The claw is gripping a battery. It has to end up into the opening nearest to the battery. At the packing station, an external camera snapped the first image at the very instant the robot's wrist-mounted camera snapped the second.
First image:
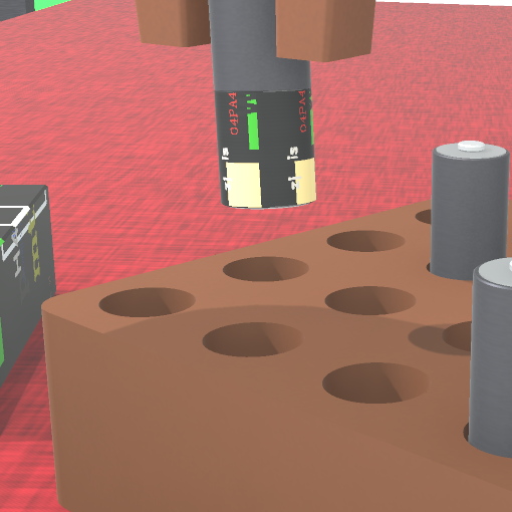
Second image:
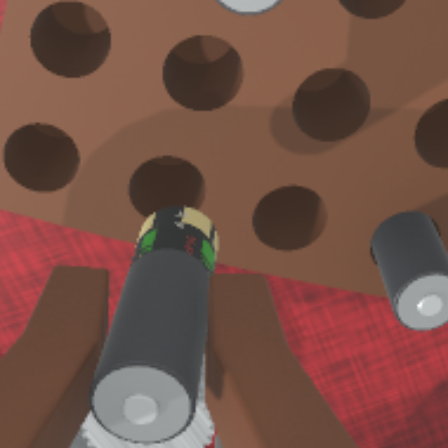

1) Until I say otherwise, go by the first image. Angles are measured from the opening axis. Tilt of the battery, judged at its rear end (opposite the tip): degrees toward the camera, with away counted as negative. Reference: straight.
-6°

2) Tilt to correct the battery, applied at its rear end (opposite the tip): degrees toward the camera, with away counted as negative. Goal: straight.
6°

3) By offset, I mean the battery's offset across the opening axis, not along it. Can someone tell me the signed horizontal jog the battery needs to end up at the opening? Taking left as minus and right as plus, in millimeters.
-3 mm

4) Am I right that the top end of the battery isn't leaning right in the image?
Yes

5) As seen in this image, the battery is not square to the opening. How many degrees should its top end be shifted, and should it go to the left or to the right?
2 degrees, to the right
